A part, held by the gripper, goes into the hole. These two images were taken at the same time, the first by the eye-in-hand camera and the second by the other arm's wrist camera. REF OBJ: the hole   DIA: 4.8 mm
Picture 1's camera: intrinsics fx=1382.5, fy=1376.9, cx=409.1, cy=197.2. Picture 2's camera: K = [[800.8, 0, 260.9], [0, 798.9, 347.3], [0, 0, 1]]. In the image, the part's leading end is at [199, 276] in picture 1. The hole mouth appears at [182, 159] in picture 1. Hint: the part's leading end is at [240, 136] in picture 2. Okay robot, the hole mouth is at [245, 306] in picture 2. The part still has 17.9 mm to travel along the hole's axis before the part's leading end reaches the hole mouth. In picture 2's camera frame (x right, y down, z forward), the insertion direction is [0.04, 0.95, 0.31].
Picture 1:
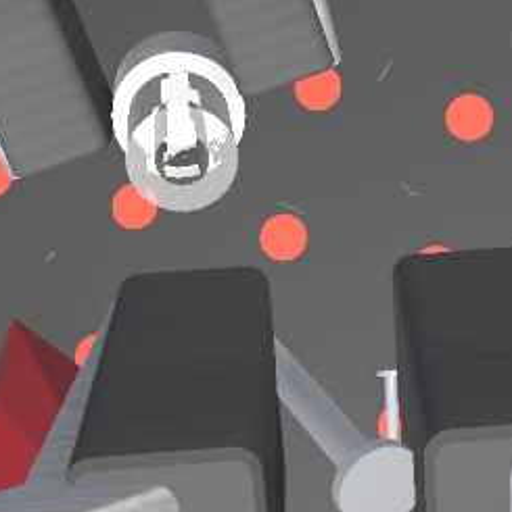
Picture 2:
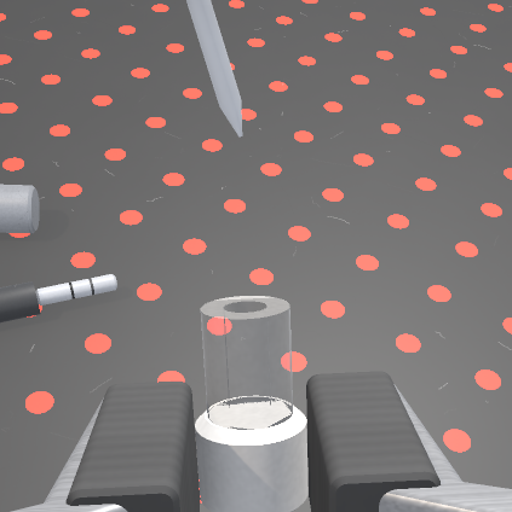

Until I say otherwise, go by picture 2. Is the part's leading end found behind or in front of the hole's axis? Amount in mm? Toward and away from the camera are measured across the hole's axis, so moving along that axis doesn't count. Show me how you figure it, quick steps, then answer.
Picture 2: leading end at [240, 136], hole at [245, 306]
Picture 1: leading end at [199, 276], hole at [182, 159]
Let g be the gap along the axis, d the offset away from picture 2's camera, and s the offset to the right in picture 2
s ≈ 0.4 mm
In picture 2 it looks 18.3 mm out along the axis: 0.97 g + 0.26 d = 18.3
In picture 1 it looks 9.2 mm out along the axis: 0.31 g + 0.91 d + 0.28 s = 9.2
Solving: g = 17.8 mm, d = 3.9 mm
Answer: 3.9 mm behind

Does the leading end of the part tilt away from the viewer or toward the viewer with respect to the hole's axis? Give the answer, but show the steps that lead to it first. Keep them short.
If it were straight, the part would be seen about 87° from end-on
It's seen about 92° from end-on
Its tail end leans 92 - 87 = 5° away from the viewer, so its leading end points toward the viewer
Answer: toward

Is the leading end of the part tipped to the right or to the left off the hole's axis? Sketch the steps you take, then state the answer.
Leading end at [240, 136]
10 mm back along its center line: [211, 42]
If it were straight, that would be at [236, 37]
The difference has a component of 24.9 px to the left
At about 9.61 px/mm, that's 24.9 / 9.61 = 2.6 mm
Its tail end leans asin(2.6 / 10) = 15° that way, so its leading end points to the right
Answer: right
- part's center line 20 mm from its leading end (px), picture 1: [292, 384]
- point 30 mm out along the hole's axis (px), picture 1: [191, 295]
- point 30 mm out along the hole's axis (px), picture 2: [231, 12]
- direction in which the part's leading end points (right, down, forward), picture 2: [0.30, 0.93, 0.22]
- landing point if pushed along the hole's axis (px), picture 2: [248, 298]
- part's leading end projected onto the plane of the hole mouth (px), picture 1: [193, 198]

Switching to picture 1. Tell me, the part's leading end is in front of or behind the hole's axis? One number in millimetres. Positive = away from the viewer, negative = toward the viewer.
3.8

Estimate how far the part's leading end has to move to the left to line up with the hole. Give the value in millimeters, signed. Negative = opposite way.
0.7
